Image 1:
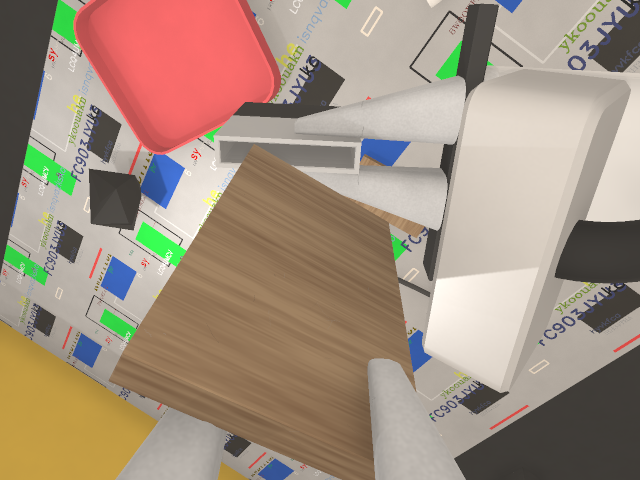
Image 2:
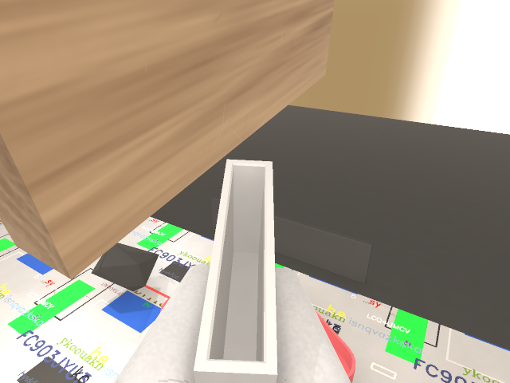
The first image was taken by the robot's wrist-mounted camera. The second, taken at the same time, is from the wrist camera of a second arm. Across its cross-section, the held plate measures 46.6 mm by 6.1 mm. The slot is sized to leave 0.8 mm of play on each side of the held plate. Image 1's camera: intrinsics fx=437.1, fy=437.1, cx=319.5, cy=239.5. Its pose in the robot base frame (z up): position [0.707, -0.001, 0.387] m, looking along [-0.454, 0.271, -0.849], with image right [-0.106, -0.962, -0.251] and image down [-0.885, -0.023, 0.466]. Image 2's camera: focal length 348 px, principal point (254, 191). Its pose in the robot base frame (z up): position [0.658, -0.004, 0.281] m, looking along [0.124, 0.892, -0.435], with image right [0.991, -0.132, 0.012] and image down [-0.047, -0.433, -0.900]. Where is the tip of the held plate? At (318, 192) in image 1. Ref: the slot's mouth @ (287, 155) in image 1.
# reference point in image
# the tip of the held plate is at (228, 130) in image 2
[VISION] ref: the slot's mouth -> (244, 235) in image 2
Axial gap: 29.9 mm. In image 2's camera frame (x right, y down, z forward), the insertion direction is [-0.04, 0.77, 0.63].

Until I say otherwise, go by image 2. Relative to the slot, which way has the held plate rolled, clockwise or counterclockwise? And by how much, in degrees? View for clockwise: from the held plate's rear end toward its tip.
28° clockwise

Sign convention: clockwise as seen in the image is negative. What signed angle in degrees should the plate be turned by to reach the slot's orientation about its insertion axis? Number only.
28

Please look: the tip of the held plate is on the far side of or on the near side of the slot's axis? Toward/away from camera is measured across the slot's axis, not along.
Near side

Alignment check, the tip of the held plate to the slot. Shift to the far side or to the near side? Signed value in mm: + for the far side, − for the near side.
11.7

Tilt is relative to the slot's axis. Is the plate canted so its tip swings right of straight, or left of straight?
Right

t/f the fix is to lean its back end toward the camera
true

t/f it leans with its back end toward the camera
false

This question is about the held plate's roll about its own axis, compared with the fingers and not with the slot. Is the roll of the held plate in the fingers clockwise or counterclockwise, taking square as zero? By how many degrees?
28° clockwise
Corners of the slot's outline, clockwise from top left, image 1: (219, 141), (355, 147), (353, 168), (220, 162)
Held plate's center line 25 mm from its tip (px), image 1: (312, 232)
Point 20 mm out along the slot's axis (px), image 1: (282, 173)
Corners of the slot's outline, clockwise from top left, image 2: (233, 163), (264, 165), (263, 360), (209, 357)
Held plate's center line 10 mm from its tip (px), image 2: (223, 38)
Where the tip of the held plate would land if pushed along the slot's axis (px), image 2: (229, 285)
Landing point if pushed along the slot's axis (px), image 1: (320, 162)
